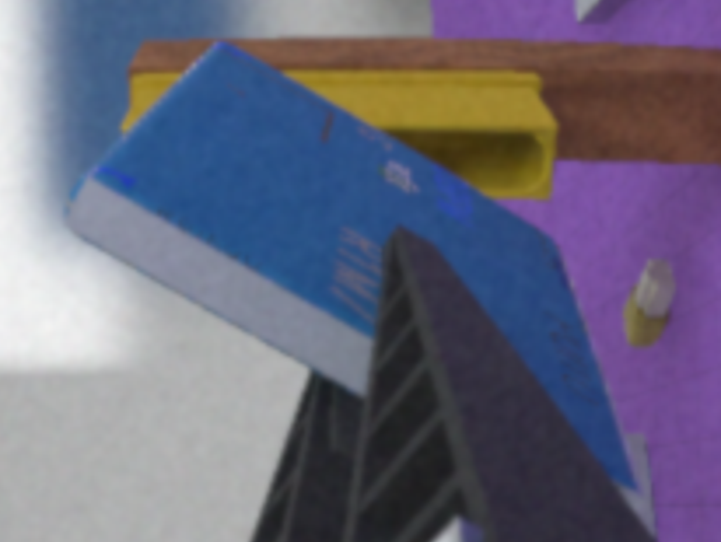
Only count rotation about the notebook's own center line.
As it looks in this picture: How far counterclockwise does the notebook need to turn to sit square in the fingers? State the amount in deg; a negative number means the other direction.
-1
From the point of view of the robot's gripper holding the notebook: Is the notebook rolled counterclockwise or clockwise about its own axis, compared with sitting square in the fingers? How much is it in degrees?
1° counterclockwise
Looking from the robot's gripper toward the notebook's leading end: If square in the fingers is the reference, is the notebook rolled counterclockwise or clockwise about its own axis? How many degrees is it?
1° counterclockwise
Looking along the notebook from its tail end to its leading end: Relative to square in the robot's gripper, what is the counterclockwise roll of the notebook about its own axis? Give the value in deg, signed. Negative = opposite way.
+1
